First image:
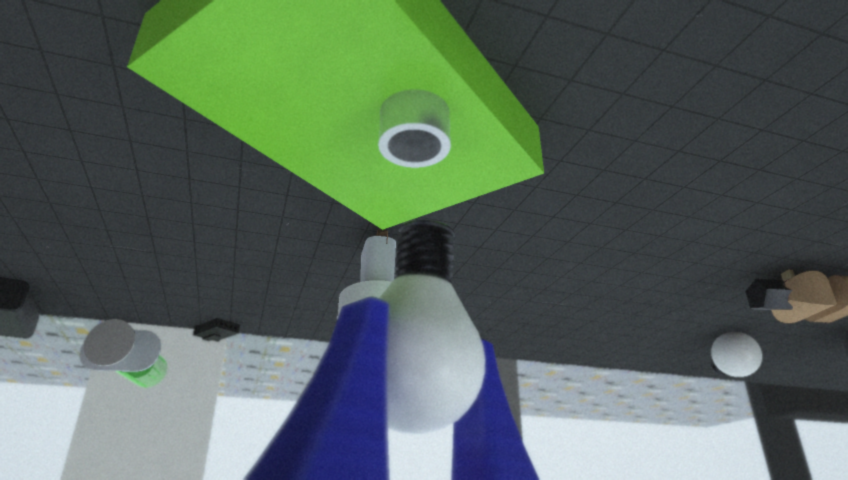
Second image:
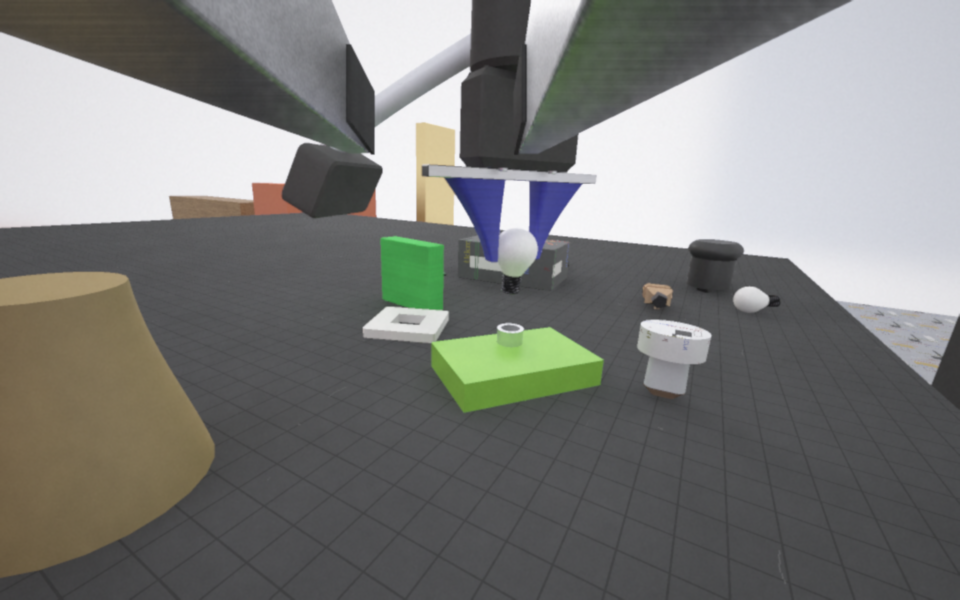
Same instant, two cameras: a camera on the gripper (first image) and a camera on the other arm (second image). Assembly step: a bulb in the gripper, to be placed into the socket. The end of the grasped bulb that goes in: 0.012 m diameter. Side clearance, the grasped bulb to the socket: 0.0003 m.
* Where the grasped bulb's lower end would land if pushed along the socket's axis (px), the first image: [427, 141]
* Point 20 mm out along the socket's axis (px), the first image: [413, 221]
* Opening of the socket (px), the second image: [510, 328]
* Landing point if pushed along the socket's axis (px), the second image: [507, 326]
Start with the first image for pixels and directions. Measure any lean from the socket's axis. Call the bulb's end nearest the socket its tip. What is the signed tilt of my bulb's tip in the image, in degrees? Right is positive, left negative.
5°
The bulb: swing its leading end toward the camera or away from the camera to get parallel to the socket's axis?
Away
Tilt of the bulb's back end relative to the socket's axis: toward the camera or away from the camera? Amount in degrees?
4° away
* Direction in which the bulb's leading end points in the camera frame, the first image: [0.08, -0.92, 0.39]
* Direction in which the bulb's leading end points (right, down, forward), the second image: [-0.10, 0.92, 0.37]
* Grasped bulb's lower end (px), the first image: [427, 230]
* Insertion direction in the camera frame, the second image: [-0.04, 0.96, 0.28]
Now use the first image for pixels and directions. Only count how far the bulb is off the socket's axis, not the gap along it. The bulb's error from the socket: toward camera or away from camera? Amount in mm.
Toward camera, 2.1 mm.
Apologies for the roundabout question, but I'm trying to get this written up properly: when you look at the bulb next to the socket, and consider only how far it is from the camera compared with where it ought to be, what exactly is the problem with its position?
It's too close to the camera
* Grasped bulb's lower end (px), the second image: [510, 291]
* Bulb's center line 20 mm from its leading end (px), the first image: [419, 324]
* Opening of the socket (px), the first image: [414, 146]
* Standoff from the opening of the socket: 23.5 mm
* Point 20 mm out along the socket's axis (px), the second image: [512, 298]
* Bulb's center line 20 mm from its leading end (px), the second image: [514, 260]
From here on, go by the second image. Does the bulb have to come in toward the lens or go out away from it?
in
